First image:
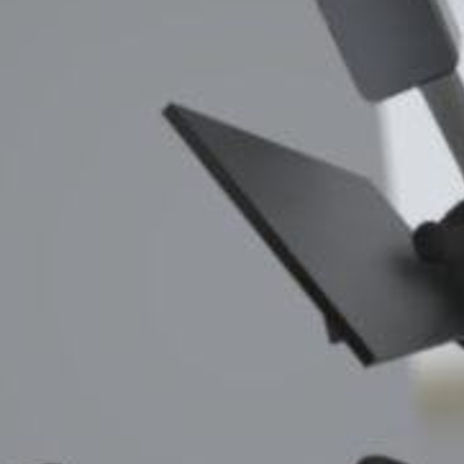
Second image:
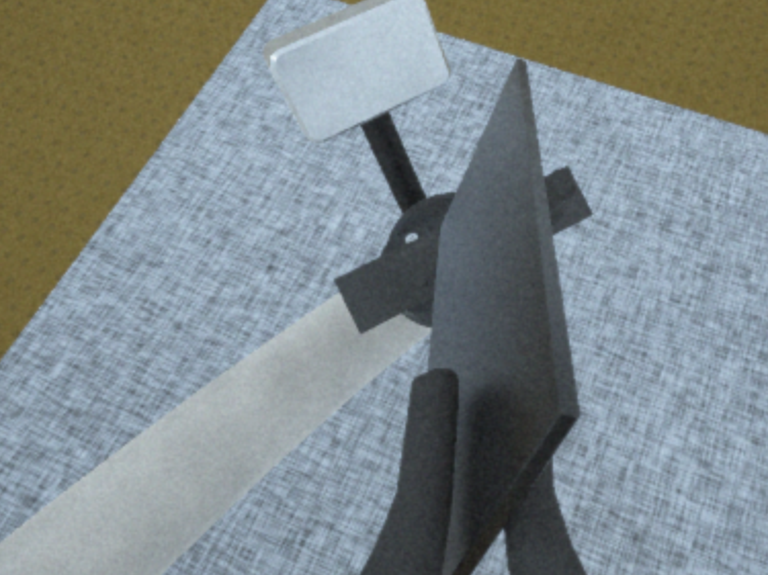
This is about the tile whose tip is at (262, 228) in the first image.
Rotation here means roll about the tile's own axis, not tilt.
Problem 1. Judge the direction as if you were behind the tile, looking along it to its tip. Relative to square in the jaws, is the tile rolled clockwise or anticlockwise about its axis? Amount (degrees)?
clockwise, 25°

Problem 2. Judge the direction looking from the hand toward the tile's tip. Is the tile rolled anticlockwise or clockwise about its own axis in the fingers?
clockwise
